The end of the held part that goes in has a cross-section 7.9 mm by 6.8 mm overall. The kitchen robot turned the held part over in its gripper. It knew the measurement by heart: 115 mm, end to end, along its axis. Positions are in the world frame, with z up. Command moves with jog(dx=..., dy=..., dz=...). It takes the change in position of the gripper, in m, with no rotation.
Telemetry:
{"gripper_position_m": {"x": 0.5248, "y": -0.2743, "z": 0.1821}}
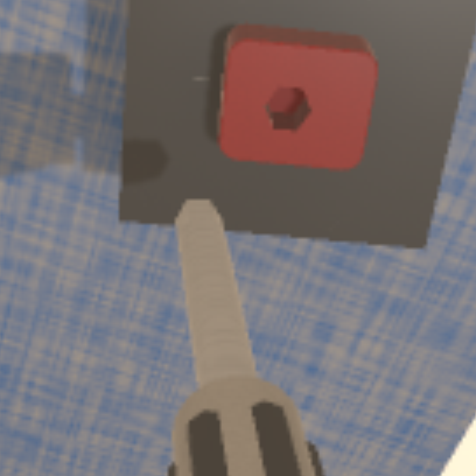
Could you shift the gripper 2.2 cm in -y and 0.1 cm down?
jog(dx=0.0000, dy=-0.0220, dz=-0.0010)
